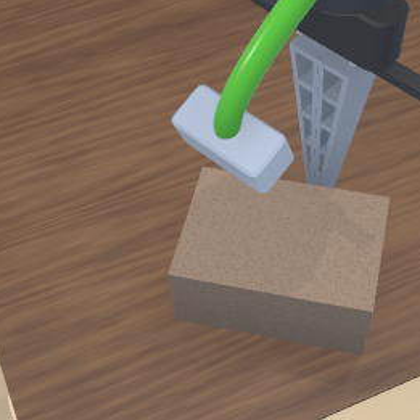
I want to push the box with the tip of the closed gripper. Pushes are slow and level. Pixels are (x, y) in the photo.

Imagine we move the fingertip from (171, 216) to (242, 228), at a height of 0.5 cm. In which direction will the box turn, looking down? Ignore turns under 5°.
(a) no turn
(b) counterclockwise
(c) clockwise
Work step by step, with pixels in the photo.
In the photo, it goes mostly right.
The center of mass is at (281, 259). Projected to the push's height, it's at (280, 277).
The push's line passes above the center of mass.
Pushing right, above the center of mass, turns it clockwise.
Answer: c
